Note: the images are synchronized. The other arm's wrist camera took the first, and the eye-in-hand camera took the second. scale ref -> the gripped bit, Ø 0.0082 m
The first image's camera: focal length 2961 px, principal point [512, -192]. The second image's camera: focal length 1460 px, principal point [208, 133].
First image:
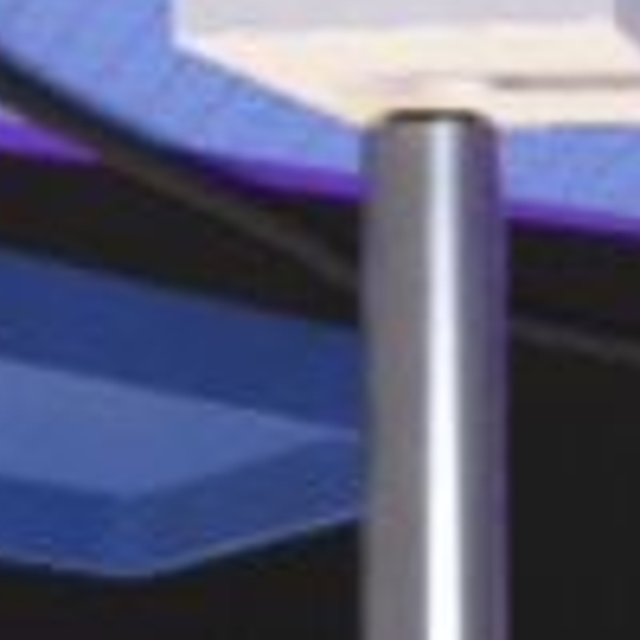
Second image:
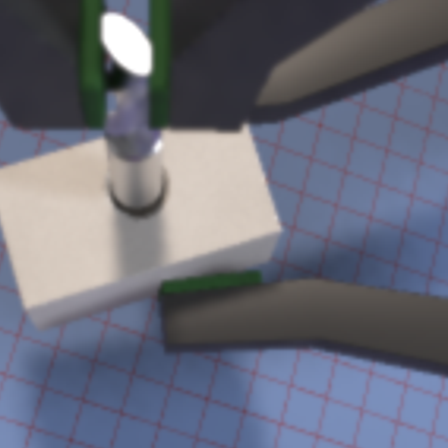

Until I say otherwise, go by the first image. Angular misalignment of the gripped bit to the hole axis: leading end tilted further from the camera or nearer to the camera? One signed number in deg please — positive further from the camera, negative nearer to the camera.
0

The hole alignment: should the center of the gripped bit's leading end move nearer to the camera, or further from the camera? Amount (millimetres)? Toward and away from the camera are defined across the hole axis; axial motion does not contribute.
0.0 mm
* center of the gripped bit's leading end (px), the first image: [431, 114]
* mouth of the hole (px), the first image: [431, 83]
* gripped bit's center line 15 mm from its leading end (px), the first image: [432, 375]
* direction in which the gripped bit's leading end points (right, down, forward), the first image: [-0.01, -0.98, 0.21]
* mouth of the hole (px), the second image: [137, 186]
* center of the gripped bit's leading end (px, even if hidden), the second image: [136, 184]
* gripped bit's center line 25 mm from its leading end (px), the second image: [134, 147]
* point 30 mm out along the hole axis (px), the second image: [133, 141]
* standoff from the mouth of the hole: 1.8 mm
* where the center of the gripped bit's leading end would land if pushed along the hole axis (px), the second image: [137, 186]
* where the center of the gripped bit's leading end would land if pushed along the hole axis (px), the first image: [431, 83]

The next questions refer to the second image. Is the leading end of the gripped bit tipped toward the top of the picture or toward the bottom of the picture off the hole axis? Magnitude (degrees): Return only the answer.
0°
